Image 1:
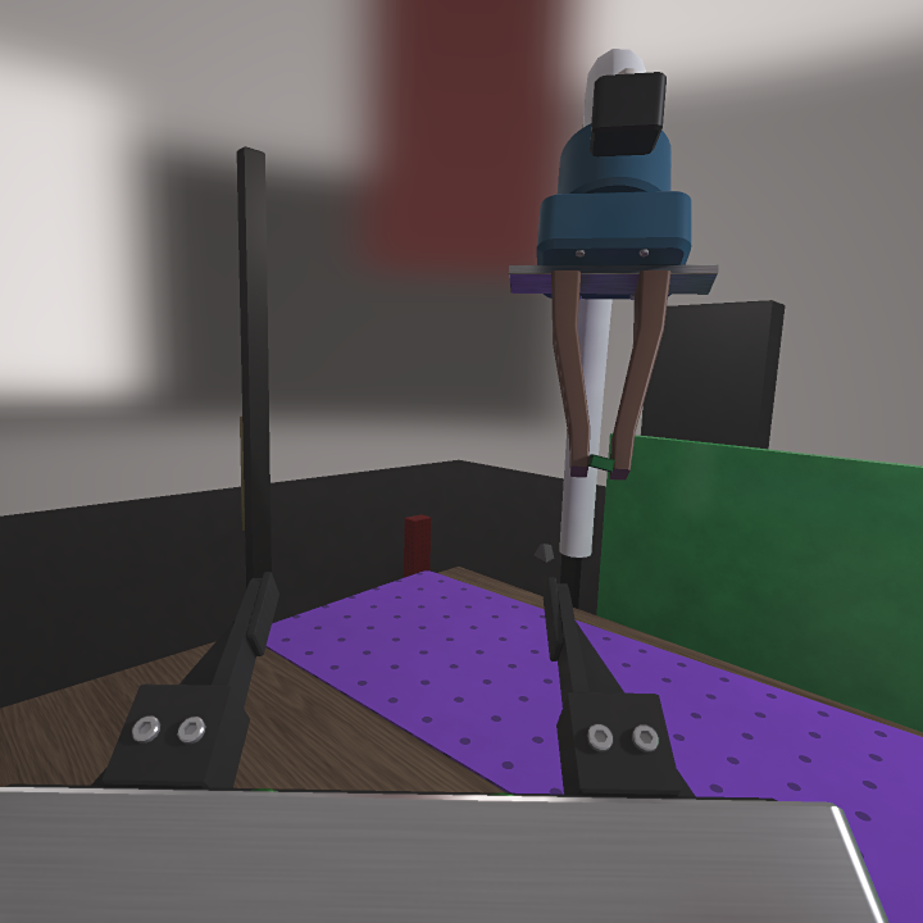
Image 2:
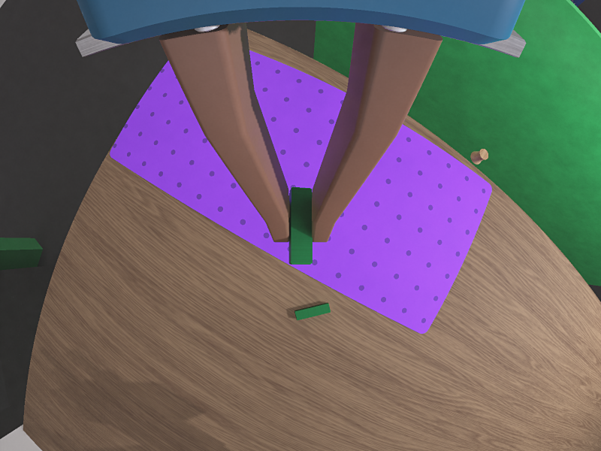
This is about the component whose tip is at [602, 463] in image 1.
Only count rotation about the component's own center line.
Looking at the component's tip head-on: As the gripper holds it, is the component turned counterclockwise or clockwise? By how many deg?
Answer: 12 degrees clockwise

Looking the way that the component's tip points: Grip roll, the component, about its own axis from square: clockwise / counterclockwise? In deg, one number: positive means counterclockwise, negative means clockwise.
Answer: 12

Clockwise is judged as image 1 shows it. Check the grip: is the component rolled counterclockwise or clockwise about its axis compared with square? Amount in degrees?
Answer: 12 degrees clockwise
